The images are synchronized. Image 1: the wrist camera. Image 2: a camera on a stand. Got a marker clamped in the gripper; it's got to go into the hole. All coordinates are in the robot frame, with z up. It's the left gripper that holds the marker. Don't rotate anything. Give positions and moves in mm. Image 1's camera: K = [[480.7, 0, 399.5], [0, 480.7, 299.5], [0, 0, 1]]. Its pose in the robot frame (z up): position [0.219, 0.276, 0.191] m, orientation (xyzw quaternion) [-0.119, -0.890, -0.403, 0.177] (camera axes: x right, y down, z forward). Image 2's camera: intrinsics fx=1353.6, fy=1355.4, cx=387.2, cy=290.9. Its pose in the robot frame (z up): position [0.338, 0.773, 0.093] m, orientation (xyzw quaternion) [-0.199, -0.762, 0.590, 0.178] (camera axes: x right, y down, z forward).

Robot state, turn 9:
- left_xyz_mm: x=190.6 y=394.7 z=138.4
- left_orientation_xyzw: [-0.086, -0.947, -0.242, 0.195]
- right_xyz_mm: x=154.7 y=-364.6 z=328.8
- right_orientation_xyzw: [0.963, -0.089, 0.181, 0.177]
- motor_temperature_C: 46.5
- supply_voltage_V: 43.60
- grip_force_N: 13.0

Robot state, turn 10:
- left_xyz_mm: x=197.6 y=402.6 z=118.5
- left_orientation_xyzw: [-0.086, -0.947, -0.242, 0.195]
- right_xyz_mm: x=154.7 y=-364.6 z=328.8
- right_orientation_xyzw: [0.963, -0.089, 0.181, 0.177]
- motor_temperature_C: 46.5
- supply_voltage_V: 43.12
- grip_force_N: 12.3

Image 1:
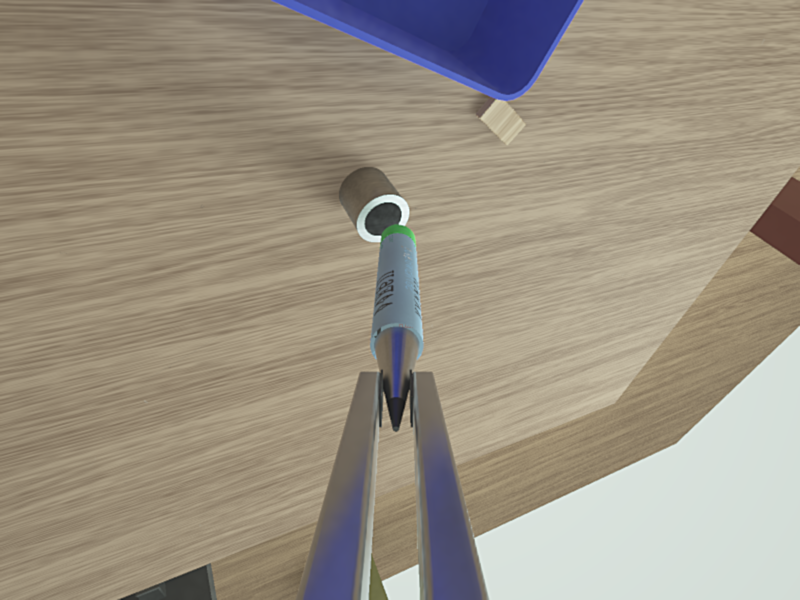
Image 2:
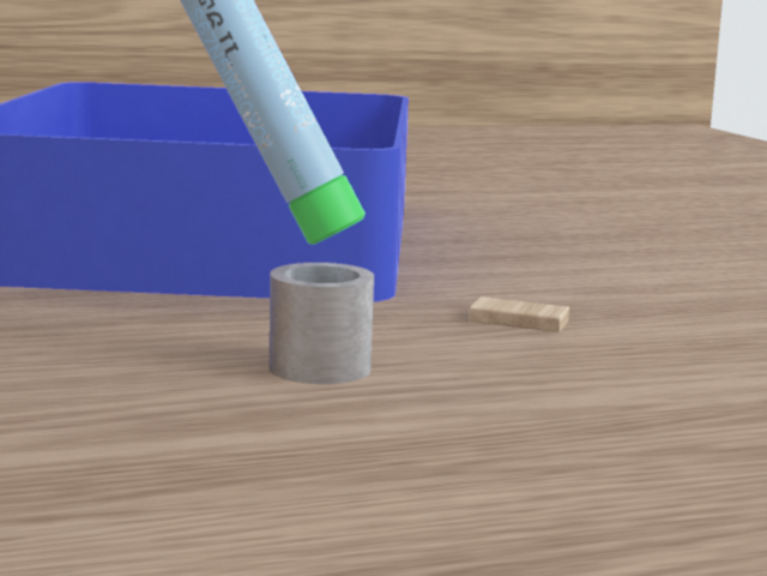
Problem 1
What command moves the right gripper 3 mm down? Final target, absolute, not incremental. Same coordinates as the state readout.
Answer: x=154.7 y=-364.6 z=325.8
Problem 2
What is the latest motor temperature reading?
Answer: 46.5 C
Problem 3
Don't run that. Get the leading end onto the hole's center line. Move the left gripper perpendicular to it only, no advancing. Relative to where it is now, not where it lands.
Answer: x=2.0 y=-5.0 z=0.0
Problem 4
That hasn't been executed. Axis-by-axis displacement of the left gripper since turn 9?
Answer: x=7.0 y=7.9 z=-19.9
